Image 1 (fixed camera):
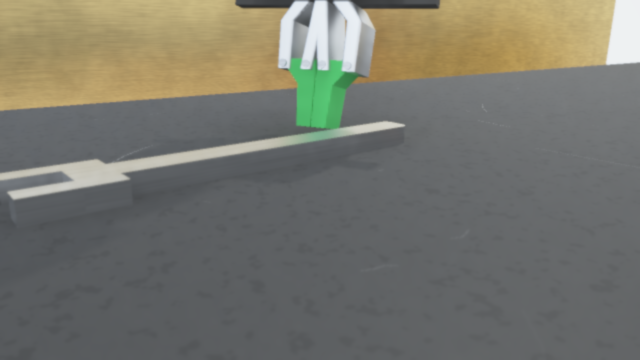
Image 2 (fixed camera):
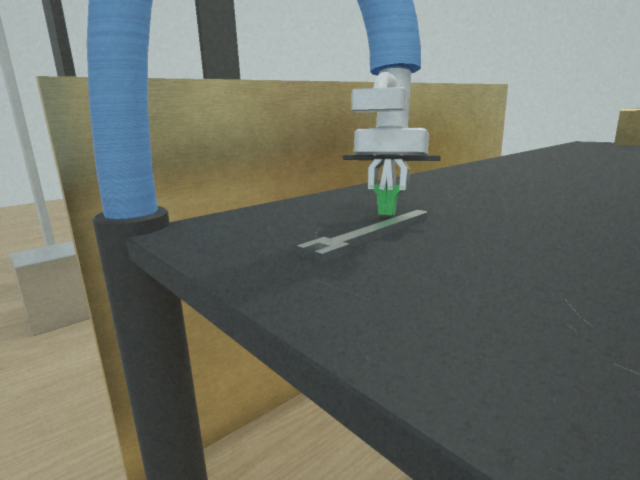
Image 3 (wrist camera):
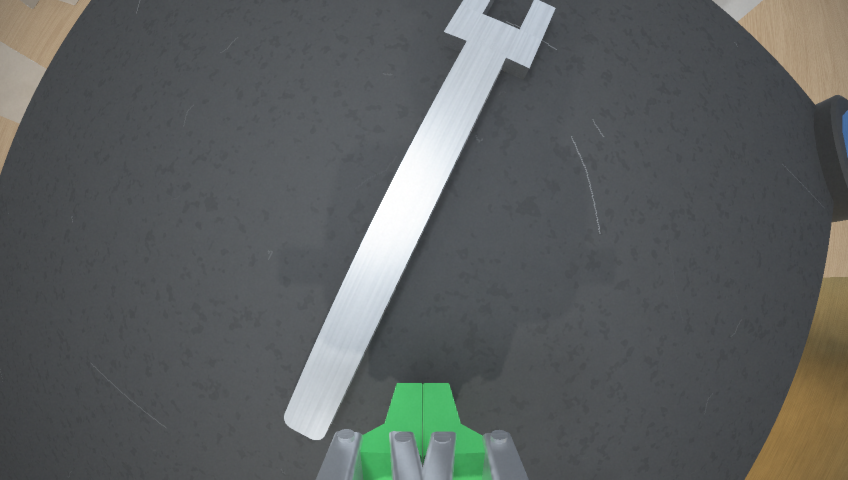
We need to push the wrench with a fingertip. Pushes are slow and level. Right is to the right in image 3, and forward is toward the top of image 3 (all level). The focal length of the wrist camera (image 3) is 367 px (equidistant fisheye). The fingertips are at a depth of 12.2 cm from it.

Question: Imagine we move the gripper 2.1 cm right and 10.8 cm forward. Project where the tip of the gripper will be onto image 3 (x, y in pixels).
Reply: (478, 113)

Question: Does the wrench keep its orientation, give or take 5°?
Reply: Yes.

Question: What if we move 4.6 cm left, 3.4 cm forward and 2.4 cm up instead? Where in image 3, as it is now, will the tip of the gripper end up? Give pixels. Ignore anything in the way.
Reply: (267, 319)

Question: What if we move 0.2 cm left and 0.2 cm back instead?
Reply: (418, 412)
